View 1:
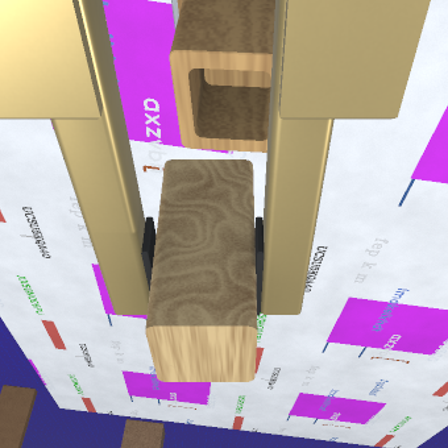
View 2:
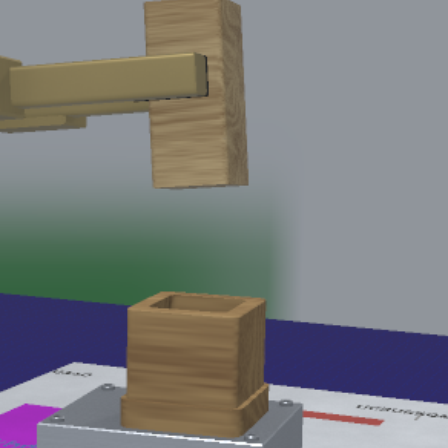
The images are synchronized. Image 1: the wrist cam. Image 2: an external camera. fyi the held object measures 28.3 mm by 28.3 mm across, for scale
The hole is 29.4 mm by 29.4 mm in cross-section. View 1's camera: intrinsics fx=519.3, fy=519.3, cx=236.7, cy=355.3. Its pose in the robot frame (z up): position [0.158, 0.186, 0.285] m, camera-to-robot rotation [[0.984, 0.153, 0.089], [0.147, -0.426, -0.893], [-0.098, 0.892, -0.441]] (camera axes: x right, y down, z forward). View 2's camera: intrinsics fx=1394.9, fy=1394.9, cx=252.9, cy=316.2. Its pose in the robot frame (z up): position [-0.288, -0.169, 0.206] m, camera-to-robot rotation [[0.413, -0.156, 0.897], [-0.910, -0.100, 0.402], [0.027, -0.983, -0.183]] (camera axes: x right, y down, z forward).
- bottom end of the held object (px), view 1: (210, 195)
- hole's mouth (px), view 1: (230, 106)
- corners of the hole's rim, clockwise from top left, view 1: (187, 67), (272, 71), (269, 141), (195, 137)
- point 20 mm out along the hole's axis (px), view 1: (225, 145)
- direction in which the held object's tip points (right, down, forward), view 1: [0.00, -0.85, 0.53]
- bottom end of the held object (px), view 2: (201, 186)
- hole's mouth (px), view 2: (198, 303)
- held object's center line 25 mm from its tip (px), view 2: (198, 115)
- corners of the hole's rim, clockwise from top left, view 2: (146, 307), (172, 294), (248, 299), (226, 313)
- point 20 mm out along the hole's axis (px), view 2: (199, 248)
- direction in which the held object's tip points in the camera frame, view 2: [0.05, 1.00, 0.06]
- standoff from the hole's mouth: 4.26 cm
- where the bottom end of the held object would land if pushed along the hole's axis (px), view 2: (199, 304)
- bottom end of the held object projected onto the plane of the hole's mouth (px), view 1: (224, 109)
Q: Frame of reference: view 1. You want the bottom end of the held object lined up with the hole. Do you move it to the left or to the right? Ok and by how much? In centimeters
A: 0.23 cm right
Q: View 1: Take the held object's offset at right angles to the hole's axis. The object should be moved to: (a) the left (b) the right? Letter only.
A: b
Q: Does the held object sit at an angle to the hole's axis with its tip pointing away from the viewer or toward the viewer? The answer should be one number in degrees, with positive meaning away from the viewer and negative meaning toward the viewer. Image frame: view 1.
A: 7
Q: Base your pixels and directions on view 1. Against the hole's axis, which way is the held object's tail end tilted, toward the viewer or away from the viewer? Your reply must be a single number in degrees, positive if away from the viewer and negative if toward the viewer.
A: -7
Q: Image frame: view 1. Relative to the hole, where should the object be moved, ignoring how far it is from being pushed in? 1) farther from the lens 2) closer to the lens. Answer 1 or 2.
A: 2
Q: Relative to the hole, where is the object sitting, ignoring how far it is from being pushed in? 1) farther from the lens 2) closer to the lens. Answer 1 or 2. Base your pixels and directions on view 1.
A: 1
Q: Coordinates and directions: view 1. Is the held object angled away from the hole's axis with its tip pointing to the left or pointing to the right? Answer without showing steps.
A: left
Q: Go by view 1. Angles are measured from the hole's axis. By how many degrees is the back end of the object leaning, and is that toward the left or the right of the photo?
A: 5°, toward the right.
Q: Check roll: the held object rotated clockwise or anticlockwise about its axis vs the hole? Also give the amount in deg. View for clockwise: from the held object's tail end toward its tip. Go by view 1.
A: 1 degree clockwise
